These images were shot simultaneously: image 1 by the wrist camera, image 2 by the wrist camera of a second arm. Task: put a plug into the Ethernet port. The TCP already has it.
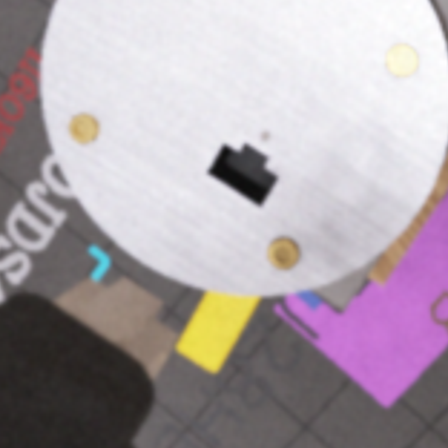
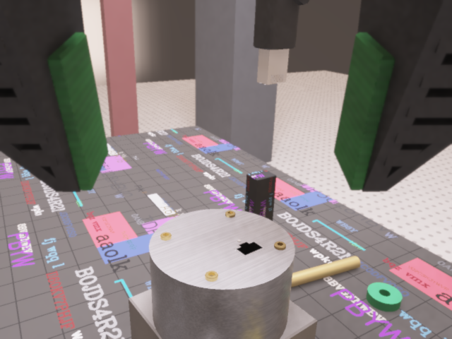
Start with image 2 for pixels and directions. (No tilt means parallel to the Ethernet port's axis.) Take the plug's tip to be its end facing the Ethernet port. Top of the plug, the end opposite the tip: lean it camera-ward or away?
Away

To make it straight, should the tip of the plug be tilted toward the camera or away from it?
The tip should be tilted 2.1° toward the camera.

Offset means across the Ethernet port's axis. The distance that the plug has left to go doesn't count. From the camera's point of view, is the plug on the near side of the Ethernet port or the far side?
The far side.

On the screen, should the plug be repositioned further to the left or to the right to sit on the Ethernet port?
It should be repositioned further to the left.

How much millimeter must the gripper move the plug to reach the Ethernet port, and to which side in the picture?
5.2 mm to the left
